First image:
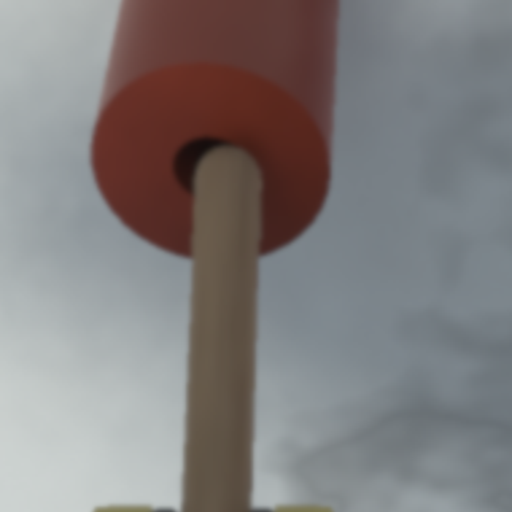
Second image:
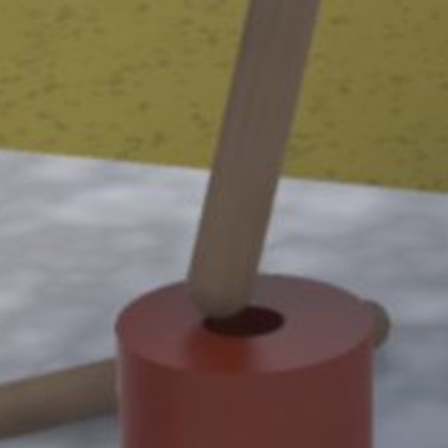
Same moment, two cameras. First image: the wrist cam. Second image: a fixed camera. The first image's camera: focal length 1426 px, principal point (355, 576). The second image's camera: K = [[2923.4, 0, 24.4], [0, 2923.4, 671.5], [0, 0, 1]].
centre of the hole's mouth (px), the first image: (211, 169)
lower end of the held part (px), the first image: (229, 153)
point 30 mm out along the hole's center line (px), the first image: (177, 433)
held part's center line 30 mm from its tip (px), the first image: (217, 487)
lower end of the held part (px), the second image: (212, 316)
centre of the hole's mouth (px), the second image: (243, 321)
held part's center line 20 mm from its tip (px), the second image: (270, 63)
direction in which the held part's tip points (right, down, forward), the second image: [-0.20, 0.92, 0.34]
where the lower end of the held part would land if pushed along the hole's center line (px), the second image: (212, 320)
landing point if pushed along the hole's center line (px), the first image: (229, 151)
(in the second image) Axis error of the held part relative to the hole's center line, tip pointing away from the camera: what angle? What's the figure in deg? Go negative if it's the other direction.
-10
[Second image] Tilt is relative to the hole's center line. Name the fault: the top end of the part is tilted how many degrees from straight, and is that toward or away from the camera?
10 degrees away from the camera
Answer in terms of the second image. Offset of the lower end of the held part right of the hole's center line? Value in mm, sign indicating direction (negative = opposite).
-2.4
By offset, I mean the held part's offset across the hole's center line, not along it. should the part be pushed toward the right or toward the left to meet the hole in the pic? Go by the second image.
toward the right
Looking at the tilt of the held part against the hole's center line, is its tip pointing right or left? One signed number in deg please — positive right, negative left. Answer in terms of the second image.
-14
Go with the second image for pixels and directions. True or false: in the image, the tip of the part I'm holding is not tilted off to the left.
False
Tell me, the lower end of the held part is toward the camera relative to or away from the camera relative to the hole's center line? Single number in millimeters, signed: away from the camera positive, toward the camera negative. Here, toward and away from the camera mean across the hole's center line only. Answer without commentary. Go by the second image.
0.5
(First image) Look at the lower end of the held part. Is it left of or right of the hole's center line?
right
